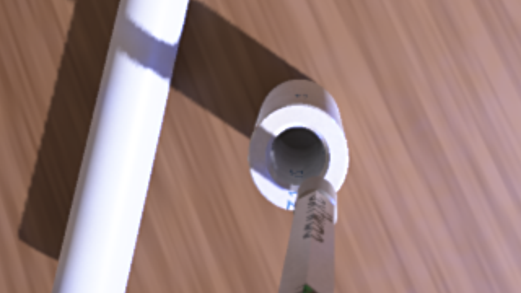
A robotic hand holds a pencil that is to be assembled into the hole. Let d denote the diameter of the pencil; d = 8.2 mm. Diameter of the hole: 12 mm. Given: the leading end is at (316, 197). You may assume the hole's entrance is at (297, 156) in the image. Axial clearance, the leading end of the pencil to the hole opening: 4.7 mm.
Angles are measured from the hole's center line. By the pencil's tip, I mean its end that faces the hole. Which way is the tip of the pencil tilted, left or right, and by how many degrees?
Right, 3 degrees
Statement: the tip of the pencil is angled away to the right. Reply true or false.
true
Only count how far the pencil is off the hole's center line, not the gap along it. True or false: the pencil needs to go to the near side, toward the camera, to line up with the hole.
True
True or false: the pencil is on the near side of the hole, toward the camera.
False
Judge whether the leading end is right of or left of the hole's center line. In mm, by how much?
right, 4.0 mm
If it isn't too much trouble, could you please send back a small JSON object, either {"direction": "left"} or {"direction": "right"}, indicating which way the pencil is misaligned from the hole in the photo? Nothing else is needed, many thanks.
{"direction": "right"}
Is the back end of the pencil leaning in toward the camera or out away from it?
toward
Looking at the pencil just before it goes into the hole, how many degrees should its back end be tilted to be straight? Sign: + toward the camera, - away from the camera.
-2°
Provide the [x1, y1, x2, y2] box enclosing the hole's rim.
[269, 126, 325, 187]
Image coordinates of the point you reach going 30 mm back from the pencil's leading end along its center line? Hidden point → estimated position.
(310, 255)
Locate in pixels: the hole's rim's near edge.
(297, 126)
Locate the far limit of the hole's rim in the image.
(297, 187)
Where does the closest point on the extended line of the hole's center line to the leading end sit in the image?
(297, 163)
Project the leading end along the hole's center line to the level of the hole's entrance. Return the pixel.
(316, 189)
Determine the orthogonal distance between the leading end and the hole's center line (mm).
7.5 mm
